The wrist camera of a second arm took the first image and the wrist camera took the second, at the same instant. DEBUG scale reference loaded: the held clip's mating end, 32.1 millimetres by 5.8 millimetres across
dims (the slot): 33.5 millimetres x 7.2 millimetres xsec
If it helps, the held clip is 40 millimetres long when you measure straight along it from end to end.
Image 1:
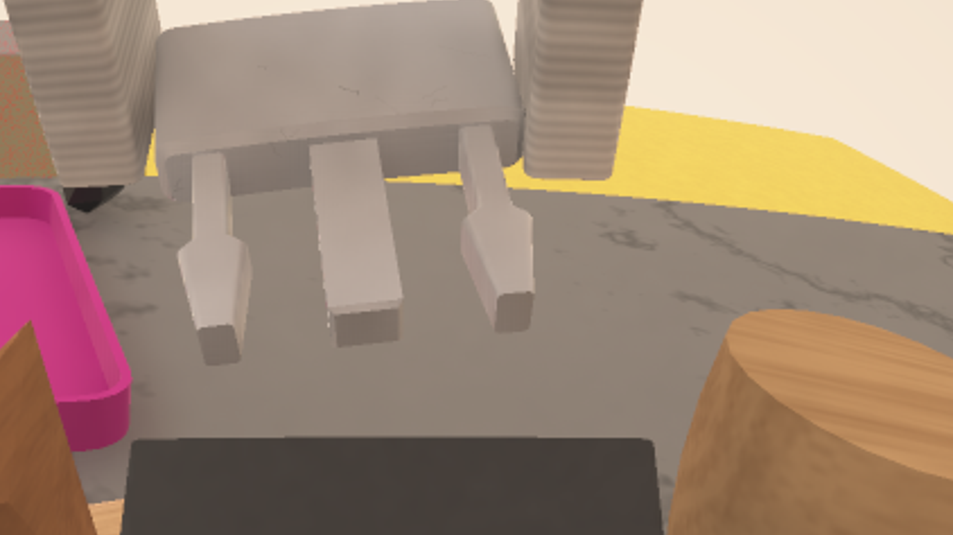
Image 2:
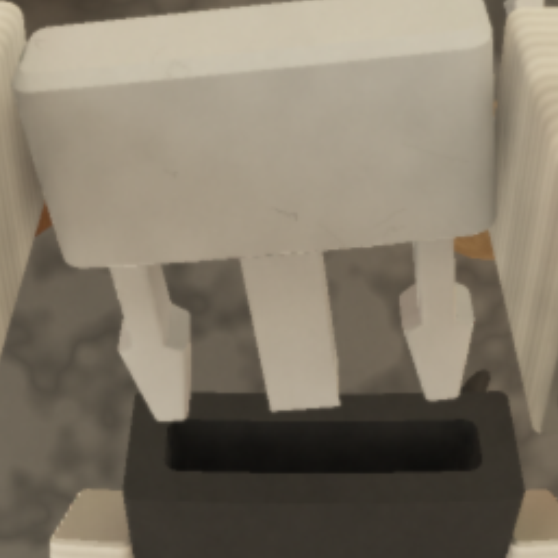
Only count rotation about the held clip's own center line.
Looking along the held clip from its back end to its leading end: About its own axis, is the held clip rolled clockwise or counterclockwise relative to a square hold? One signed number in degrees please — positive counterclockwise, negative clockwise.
0

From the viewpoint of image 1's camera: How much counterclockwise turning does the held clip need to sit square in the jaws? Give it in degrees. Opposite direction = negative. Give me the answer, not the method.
0

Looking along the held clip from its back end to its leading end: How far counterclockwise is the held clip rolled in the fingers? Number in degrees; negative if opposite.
0
